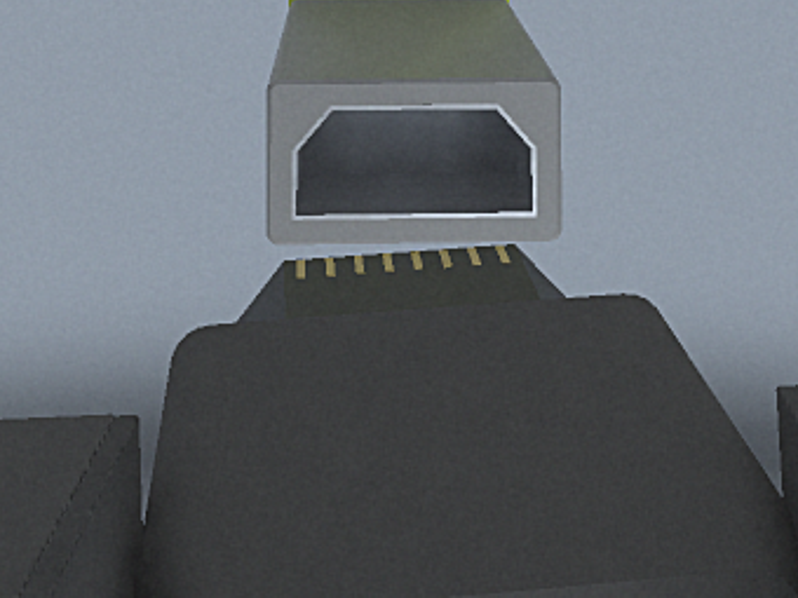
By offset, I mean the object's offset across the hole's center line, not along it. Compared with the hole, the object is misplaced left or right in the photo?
Left
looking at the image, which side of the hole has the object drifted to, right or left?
left
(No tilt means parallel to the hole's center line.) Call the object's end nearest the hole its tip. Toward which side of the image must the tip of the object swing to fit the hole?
Right
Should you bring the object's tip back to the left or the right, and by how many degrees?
The right, 3°
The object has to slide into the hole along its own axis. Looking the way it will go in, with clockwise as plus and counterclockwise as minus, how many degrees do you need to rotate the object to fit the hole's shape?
+2°
